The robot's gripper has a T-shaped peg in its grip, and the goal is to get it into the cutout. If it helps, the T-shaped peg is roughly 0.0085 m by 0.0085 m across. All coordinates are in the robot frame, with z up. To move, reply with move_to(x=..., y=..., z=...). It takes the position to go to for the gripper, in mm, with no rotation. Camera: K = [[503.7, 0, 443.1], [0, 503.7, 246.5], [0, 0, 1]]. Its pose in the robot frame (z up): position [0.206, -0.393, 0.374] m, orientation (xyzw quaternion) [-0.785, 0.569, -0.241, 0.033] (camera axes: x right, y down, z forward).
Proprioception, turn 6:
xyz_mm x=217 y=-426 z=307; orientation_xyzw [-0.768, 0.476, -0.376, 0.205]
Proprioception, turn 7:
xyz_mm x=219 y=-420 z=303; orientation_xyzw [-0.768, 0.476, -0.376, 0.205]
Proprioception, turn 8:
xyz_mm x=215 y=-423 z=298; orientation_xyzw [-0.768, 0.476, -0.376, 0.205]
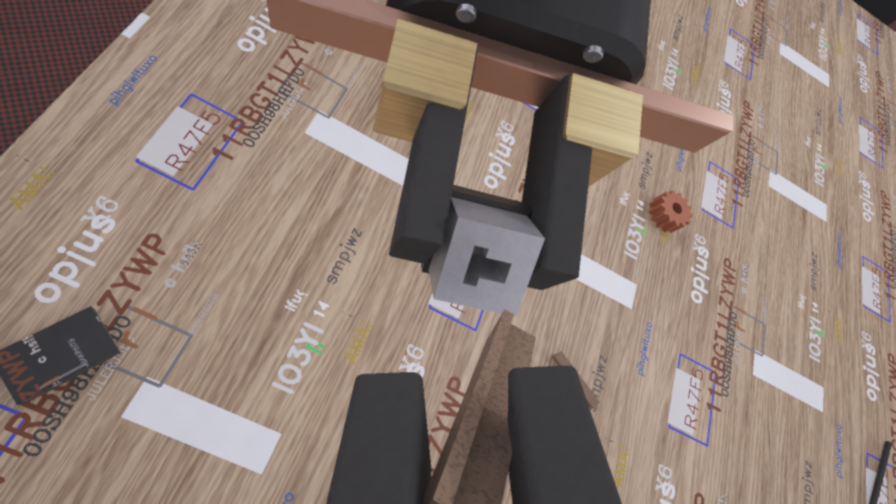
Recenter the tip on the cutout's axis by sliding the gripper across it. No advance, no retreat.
move_to(x=220, y=-417, z=302)
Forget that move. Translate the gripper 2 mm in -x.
move_to(x=213, y=-423, z=298)
